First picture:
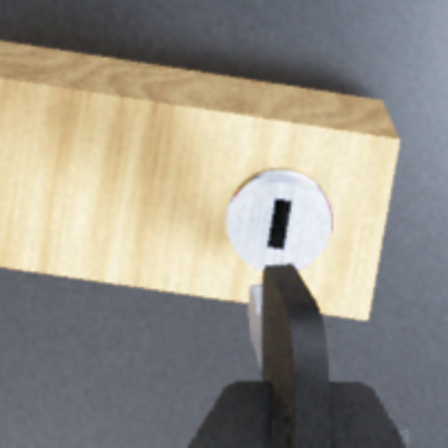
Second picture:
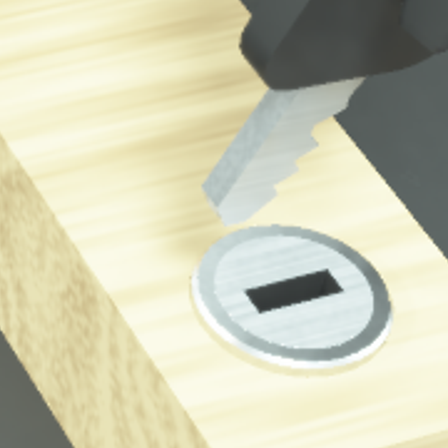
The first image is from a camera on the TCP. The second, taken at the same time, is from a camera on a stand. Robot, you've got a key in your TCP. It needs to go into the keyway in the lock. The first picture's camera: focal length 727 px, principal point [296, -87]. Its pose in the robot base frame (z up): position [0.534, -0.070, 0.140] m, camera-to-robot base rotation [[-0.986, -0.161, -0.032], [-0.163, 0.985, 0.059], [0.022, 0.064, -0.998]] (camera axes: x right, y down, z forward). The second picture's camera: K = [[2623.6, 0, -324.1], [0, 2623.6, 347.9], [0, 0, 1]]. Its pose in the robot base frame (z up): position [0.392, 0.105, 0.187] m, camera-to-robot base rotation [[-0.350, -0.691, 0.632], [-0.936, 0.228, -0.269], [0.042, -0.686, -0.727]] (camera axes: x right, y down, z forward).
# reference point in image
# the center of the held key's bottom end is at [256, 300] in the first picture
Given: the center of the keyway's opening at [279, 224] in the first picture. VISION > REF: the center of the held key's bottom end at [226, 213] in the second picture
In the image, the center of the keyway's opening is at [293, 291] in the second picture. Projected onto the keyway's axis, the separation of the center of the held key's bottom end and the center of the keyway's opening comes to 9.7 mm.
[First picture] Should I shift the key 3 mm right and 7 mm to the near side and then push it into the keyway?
Not yet. Swing the key's tail end 9° left and 14° to the far side, pivoting on its leading end. Turn it 9° clockwise, as seen from its tail end. Then make that move, and push it straight in.
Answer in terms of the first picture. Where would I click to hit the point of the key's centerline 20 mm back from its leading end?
[277, 354]
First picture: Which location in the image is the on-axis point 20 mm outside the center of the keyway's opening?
[279, 294]
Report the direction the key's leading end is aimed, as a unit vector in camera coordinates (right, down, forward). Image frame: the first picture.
[-0.19, 0.16, 0.97]
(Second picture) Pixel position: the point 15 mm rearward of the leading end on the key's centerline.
[312, 93]
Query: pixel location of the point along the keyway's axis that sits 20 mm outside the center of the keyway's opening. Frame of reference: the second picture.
[344, 124]
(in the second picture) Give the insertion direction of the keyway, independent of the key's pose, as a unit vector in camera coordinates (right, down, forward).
[-0.04, 0.69, 0.73]
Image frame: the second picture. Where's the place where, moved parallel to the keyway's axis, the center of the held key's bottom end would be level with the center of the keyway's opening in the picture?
[205, 292]
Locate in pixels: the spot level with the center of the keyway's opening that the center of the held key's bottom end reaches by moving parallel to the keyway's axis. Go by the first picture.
[258, 265]
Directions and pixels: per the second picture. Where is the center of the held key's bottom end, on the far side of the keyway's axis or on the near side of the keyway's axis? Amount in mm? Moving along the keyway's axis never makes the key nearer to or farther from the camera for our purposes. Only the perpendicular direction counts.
3 mm to the near side
